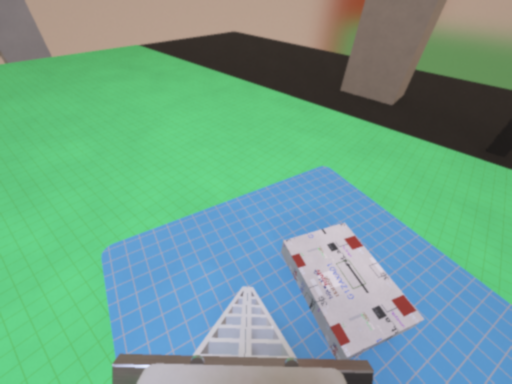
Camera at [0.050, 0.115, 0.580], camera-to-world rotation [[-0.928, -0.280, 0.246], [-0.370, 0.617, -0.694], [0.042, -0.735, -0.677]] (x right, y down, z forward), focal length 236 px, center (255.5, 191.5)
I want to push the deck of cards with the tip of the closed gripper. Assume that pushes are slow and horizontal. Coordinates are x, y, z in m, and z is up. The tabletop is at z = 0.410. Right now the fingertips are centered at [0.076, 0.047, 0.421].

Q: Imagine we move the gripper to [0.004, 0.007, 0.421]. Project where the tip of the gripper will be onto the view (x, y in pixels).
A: [361, 278]

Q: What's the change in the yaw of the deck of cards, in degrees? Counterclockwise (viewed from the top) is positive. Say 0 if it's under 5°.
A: 0

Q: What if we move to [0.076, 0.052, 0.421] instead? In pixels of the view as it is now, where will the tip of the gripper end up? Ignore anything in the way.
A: [244, 296]
